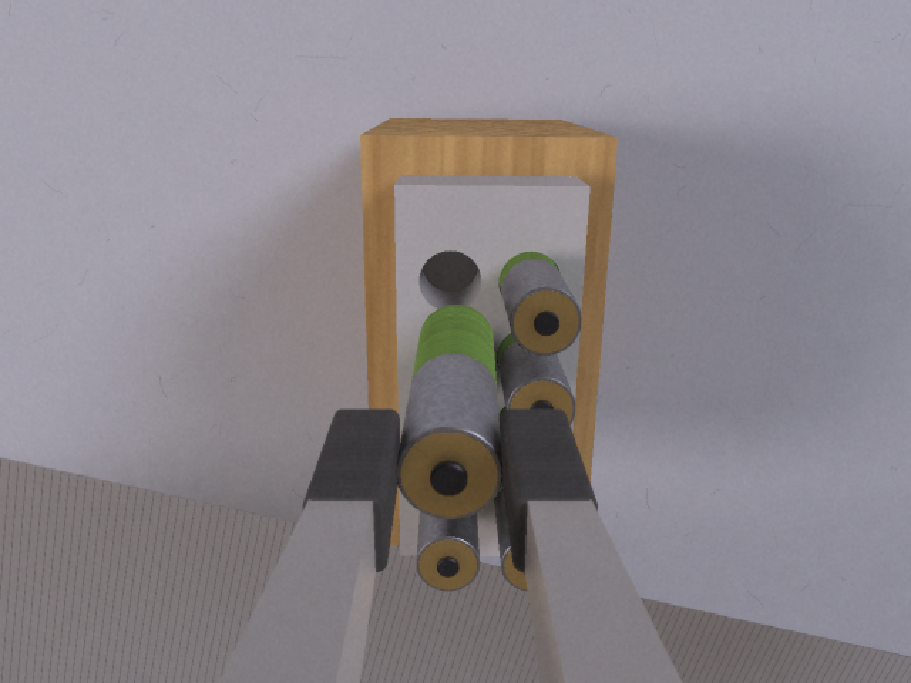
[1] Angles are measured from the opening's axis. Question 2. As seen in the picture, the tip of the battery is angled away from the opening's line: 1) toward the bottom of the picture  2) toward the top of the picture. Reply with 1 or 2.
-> 2
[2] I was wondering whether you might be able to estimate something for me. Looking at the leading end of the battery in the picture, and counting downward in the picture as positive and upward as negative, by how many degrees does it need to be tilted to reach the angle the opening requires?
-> +3°
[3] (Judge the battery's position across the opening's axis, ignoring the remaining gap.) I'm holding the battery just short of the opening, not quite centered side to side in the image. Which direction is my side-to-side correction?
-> Leftward.
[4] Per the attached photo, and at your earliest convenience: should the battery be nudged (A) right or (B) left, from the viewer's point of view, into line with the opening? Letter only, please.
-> B
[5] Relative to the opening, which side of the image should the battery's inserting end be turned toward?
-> Left
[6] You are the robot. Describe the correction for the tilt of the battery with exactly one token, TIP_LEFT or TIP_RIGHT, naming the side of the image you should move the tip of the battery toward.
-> TIP_LEFT
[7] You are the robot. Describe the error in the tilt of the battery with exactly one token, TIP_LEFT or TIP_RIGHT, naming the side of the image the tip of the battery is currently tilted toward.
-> TIP_RIGHT
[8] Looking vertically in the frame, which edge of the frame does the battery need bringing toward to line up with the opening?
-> The top edge
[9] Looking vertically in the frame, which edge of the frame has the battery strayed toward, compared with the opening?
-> The bottom edge
